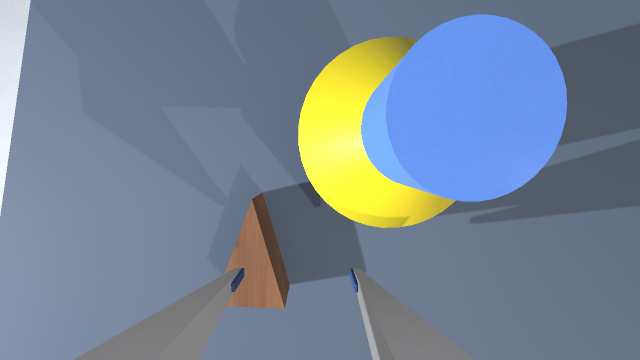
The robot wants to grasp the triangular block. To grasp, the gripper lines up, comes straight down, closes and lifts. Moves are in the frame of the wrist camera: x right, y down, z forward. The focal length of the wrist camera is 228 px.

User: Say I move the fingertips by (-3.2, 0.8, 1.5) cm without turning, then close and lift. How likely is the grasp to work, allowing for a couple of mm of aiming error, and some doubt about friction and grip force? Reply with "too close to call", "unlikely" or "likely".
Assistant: too close to call
